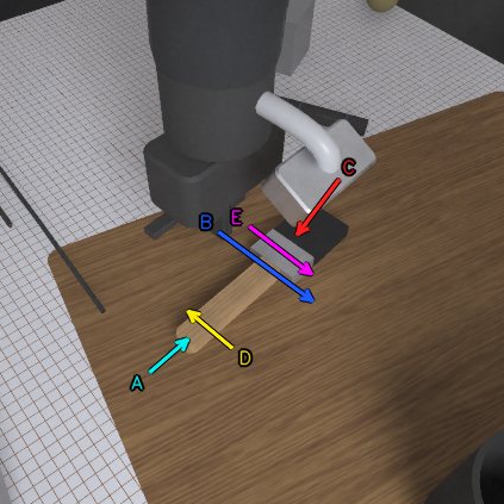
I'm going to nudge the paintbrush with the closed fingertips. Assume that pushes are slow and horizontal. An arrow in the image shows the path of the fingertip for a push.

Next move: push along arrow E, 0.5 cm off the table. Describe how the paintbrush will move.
It slides, and turns clockwise by about 30° (seen from above).
